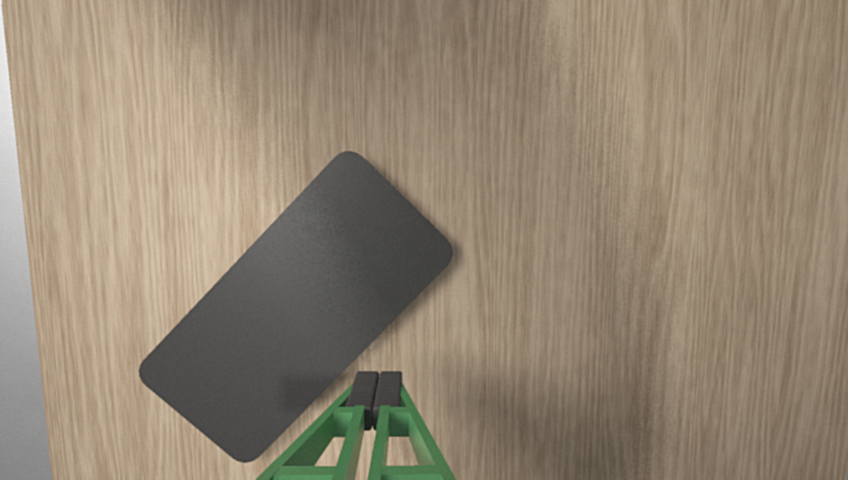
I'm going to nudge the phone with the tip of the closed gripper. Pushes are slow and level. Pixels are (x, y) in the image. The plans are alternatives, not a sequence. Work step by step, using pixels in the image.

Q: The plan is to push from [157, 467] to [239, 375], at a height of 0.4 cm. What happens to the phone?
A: Center of mass: [298, 310]
The line of the push goes through the center of mass.
That leaves almost no lever to turn it.
Answer: It slides along with almost no turn.

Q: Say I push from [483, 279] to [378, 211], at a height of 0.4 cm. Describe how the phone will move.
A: Center of mass: [298, 310]
Looking along the push, its line passes 6.2 cm right of the center of mass.
Pushing on the right turns it counterclockwise.
Answer: It slides, and turns counterclockwise by about 25° (seen from above).

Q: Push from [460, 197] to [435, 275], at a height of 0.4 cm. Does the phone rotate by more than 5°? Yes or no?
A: Center of mass: [298, 310]
Looking along the push, its line passes 5.9 cm left of the center of mass.
Pushing on the left turns it clockwise.
Answer: Yes

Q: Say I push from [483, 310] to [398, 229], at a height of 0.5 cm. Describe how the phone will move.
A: Center of mass: [298, 310]
Looking along the push, its line passes 6.3 cm right of the center of mass.
Pushing on the right turns it counterclockwise.
Answer: It slides, and turns counterclockwise by about 20° (seen from above).

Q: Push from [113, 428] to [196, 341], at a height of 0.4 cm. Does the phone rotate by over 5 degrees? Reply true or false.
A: Center of mass: [298, 310]
Looking along the push, its line passes 2.5 cm left of the center of mass.
Pushing on the left turns it clockwise.
Answer: true

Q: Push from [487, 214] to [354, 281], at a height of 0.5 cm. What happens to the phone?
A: Center of mass: [298, 310]
The line of the push goes through the center of mass.
That leaves almost no lever to turn it.
Answer: It slides along with almost no turn.

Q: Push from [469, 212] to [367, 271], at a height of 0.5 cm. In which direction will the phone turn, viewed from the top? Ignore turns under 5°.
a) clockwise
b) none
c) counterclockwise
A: Center of mass: [298, 310]
The line of the push goes through the center of mass.
That leaves almost no lever to turn it.
Answer: b

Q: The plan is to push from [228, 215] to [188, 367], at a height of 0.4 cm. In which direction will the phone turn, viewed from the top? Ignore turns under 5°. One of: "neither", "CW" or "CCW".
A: Center of mass: [298, 310]
Looking along the push, its line passes 4.3 cm right of the center of mass.
Pushing on the right turns it counterclockwise.
Answer: CCW
